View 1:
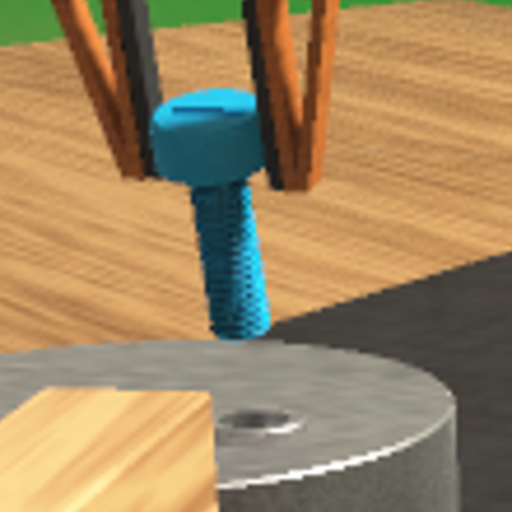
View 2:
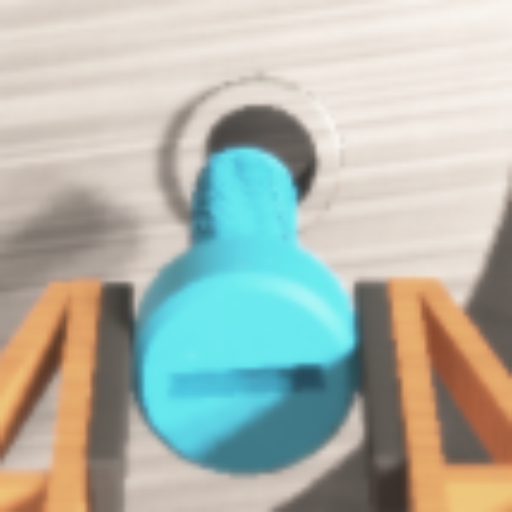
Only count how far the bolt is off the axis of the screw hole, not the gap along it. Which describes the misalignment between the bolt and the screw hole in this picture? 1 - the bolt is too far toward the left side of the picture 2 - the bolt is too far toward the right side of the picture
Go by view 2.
1
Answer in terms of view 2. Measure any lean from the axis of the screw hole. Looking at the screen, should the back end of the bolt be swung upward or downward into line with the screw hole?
upward
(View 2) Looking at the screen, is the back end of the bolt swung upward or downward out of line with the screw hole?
downward
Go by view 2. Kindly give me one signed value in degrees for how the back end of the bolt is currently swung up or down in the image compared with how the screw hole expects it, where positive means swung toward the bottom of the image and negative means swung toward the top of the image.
+14.7°
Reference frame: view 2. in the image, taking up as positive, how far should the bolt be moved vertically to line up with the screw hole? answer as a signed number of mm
+1 mm
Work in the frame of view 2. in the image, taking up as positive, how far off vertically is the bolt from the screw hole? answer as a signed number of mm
-1 mm
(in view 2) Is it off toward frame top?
No
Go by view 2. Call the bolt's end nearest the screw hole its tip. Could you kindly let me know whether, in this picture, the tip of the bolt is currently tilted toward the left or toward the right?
The tip is tilted toward the left.
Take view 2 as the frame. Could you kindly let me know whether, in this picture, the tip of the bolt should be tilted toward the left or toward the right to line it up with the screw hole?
The tip should be tilted toward the right.
